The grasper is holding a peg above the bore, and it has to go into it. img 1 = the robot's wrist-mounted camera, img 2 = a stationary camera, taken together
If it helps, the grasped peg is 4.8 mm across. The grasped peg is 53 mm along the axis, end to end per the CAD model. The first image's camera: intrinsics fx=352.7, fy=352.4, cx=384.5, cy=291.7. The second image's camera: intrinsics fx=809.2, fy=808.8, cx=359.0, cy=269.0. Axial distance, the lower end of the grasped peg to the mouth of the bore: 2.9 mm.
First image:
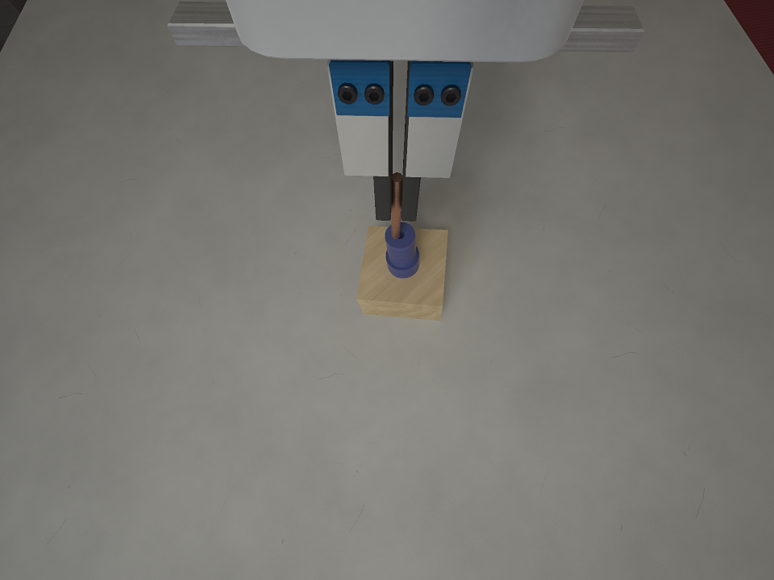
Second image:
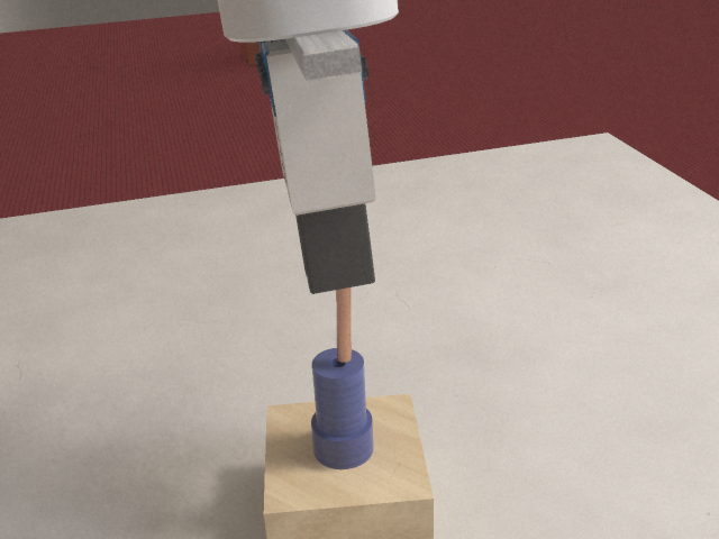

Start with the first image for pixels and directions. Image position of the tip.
(395, 235)

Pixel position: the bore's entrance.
(399, 234)

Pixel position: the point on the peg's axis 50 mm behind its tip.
(397, 181)

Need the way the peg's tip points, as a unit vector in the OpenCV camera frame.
[0.02, 0.31, 0.95]

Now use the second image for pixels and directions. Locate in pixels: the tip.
(344, 358)

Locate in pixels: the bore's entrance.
(337, 362)

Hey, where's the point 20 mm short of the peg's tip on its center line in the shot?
(343, 304)

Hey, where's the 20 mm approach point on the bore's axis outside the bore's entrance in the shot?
(334, 312)

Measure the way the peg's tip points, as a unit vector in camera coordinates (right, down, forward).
[0.00, 0.91, 0.41]

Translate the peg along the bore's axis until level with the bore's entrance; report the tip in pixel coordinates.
(344, 365)

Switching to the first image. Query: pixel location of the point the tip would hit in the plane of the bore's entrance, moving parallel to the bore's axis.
(396, 237)

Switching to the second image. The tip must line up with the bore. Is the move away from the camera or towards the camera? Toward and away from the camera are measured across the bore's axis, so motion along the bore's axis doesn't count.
away

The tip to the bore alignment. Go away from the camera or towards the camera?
away

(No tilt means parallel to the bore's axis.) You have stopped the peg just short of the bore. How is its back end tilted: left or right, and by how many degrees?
Right, 2.7°

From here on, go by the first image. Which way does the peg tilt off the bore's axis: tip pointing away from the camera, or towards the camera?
away

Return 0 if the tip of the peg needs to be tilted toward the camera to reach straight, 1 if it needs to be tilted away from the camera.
0

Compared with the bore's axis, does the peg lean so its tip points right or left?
left
